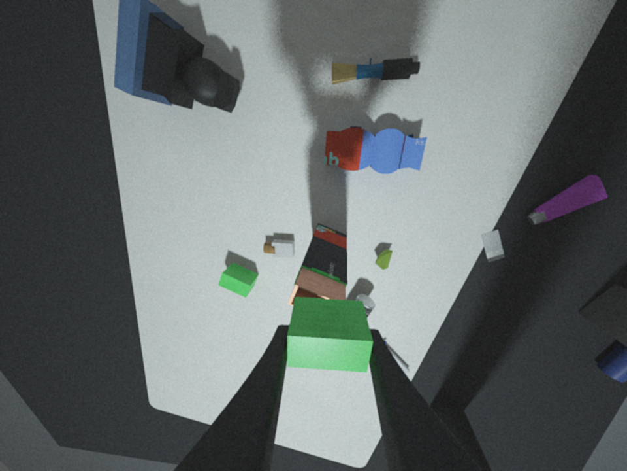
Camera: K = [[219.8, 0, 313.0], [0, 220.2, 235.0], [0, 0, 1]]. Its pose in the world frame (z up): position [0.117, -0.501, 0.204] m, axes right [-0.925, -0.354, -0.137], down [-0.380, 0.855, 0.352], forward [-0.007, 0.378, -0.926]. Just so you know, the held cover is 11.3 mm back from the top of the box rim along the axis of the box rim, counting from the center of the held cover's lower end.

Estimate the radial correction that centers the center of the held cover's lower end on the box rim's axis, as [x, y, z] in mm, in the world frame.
[4.8, 7.2, 0.0]
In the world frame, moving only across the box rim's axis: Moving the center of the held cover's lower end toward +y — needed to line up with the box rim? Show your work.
Move to the right ≈ -6.4 mm, along [-0.97, -0.25, 0.00]
Move away from the viewer ≈ 5.8 mm, along [-0.25, 0.97, 0.00]
y: -6.4 × -0.25 + 5.8 × 0.97 = 7.2 mm
Answer: yes
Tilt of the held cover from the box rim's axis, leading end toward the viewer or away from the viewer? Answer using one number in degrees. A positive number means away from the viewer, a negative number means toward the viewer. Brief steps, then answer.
Leading end at (327, 312)
20 mm back along its center line: (328, 347)
If it were straight, that would be at (323, 346)
The difference has a component of 0.4 px away from the viewer
At about 1.87 px/mm, that's 0.4 / 1.87 = 0.2 mm
Its back end leans asin(0.2 / 20) = 1° that way, so its leading end points toward the viewer
Answer: -1
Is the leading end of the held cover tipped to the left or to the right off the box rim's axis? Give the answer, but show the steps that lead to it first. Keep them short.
Leading end at (327, 312)
20 mm back along its center line: (328, 347)
If it were straight, that would be at (323, 346)
The difference has a component of 4.9 px to the right
At about 2.52 px/mm, that's 4.9 / 2.52 = 1.9 mm
Its back end leans asin(1.9 / 20) = 5° that way, so its leading end points to the left
Answer: left
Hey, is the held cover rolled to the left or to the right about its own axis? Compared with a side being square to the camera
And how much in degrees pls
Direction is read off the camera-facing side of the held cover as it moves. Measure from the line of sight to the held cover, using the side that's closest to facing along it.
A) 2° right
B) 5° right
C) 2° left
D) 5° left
B
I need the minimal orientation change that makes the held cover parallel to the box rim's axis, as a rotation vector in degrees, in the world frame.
[-1, 6, 0]
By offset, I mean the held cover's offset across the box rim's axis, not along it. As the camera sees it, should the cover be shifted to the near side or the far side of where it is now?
the far side
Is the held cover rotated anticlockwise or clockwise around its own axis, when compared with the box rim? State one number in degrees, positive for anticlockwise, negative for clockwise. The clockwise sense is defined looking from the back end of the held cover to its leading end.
19
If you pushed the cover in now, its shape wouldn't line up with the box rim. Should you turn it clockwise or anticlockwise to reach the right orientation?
Turn it clockwise.
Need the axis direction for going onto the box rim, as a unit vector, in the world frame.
[0.00, 0.00, -1.00]
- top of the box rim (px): (316, 304)
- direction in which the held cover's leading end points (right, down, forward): [0.04, -0.37, 0.93]
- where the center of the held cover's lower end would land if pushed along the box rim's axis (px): (329, 298)
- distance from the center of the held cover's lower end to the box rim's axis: 8.6 mm
